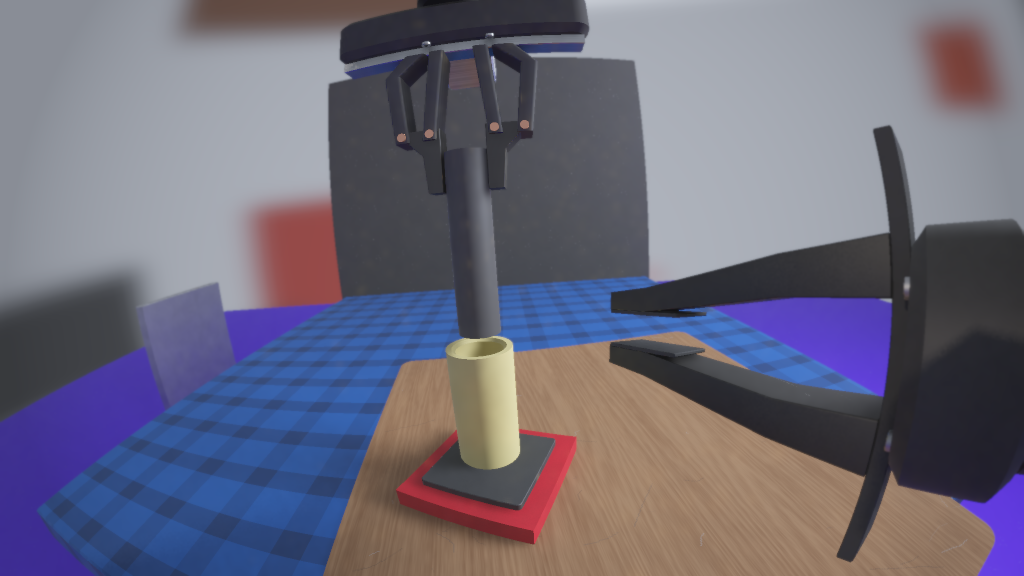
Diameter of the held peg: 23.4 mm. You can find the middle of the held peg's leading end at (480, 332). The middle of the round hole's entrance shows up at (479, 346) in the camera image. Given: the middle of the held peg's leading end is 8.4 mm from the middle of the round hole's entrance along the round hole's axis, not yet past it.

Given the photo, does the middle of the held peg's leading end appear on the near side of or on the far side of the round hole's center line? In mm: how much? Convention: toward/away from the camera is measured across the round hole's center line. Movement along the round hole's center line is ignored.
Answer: 0.2 mm to the far side
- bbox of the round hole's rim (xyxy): [454, 338, 503, 355]
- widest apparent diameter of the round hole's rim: 49 px
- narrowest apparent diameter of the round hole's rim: 17 px
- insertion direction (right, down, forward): [0.06, 0.98, 0.20]
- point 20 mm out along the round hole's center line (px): (475, 312)
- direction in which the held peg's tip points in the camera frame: [0.07, 0.98, 0.19]
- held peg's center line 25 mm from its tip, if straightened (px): (476, 287)
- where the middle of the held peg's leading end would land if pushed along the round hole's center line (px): (481, 346)
